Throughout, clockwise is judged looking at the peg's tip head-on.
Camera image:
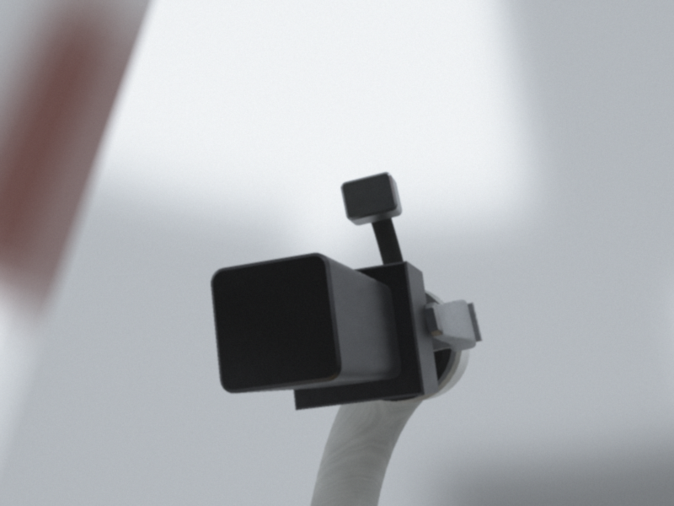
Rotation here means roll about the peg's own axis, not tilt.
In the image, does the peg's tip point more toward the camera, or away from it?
toward
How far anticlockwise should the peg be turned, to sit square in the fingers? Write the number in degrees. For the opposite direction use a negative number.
5
